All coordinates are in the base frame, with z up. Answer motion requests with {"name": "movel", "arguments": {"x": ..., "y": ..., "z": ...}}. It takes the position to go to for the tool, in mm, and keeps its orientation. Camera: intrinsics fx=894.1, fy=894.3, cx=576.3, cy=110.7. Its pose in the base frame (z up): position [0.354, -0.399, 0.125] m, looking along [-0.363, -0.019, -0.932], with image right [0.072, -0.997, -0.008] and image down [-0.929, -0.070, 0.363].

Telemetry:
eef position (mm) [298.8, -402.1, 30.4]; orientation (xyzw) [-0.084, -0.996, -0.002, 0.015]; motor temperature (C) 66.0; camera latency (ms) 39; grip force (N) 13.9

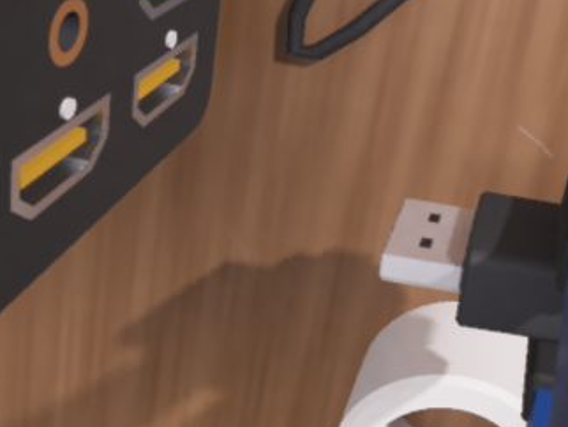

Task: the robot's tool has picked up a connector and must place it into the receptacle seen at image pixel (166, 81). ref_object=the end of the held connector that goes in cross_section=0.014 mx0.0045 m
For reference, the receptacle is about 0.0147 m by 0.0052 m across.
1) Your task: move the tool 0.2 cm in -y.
{"name": "movel", "arguments": {"x": 298.8, "y": -404.1, "z": 30.4}}

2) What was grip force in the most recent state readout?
13.9 N

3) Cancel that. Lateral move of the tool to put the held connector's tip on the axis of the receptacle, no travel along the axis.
{"name": "movel", "arguments": {"x": 307.7, "y": -403.6, "z": 20.5}}
